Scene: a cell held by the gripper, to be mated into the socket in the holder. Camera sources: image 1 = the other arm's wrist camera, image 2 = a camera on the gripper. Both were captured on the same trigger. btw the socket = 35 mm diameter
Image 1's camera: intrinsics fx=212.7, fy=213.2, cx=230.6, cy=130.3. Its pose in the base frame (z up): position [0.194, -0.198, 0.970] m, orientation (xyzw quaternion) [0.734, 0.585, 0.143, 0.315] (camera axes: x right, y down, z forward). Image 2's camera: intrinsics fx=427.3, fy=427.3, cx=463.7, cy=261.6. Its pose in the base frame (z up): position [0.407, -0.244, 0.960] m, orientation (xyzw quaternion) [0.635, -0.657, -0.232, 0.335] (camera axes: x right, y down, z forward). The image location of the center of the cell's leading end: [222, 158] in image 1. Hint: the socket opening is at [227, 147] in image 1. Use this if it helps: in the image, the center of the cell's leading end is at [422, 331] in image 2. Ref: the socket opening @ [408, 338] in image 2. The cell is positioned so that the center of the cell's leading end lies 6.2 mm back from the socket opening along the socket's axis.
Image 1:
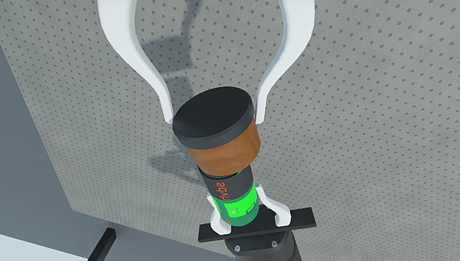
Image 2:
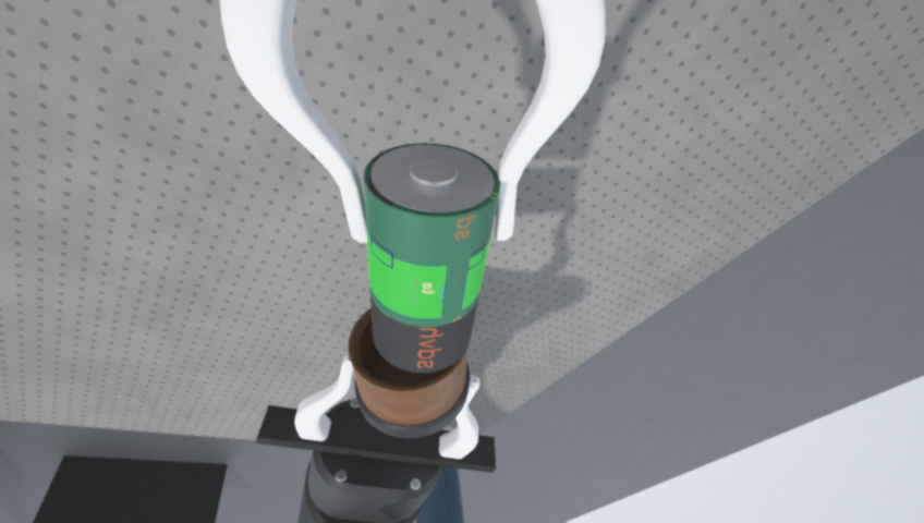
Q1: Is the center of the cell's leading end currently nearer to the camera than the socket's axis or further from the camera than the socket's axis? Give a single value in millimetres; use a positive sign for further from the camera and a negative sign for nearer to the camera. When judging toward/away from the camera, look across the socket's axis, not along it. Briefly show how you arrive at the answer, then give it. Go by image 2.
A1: Image 2: tip at [422, 331], socket at [408, 338]
Image 1: tip at [222, 158], socket at [227, 147]
Let g be the gap along the axis, d the offset away from image 2's camera, and s the offset to the right in image 2
s ≈ 5.0 mm
In image 2 it looks 1.7 mm out along the axis: 0.61 g + 0.79 d - 0.02 s = 1.7
In image 1 it looks 4.6 mm out along the axis: 0.73 g - 0.61 d - 0.31 s = 4.6
Solving: g = 6.3 mm, d = -2.6 mm
Final answer: -2.6
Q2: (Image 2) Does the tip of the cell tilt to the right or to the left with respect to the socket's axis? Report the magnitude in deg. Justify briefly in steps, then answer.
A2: Tip at [422, 331]
50 mm back along its center line: [430, 211]
If it were straight, that would be at [413, 210]
The difference has a component of 17.5 px to the right
At about 3.87 px/mm, that's 17.5 / 3.87 = 4.5 mm
Its back end leans asin(4.5 / 50) = 5° that way, so its tip points to the left
Final answer: left, 5 degrees
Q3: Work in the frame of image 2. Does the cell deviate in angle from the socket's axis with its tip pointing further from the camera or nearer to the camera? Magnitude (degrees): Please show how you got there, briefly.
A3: If it were straight, the cell would be seen about 38° from end-on
It's seen about 38° from end-on
Its back end leans 38 - 38 = 0°
Final answer: 0 degrees
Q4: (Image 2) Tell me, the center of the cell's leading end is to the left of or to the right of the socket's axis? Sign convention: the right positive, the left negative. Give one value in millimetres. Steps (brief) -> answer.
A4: Tip at [422, 331], socket at [408, 338]
Gap along the axis ≈ 6.2 mm
Pushed straight in, it lands at [423, 342]
Its miss has a component of 14.4 px to the right
Scale that way ≈ 2.88 px/mm
Offset = 14.4 / 2.88 = 5.0 mm
Final answer: 5.0
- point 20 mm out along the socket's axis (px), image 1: [236, 167]
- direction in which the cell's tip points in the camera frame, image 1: [-0.20, -0.73, -0.65]
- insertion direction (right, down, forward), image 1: [-0.29, -0.72, -0.64]
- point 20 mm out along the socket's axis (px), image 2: [404, 299]
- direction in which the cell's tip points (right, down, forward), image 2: [-0.11, 0.73, 0.68]
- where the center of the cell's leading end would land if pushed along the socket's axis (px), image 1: [219, 151]
